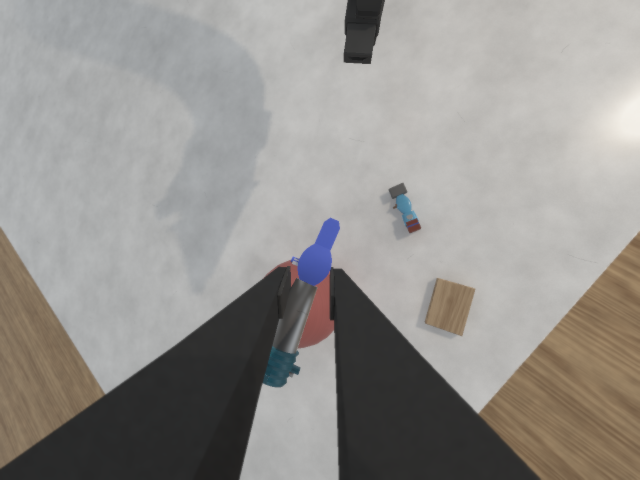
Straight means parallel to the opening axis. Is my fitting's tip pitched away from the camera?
Yes.
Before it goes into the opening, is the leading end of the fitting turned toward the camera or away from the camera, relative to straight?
away
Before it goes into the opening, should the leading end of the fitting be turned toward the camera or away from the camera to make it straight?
toward
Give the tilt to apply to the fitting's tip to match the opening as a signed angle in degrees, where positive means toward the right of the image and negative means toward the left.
-15°
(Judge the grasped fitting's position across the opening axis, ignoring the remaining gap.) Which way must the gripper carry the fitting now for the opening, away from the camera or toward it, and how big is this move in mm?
Away from the camera, 1 mm.
